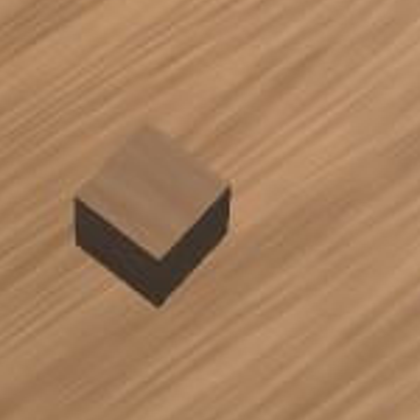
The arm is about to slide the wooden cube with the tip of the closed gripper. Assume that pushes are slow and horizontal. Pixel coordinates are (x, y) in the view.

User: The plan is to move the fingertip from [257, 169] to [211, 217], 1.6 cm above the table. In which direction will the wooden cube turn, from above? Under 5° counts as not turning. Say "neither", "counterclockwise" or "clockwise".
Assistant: clockwise
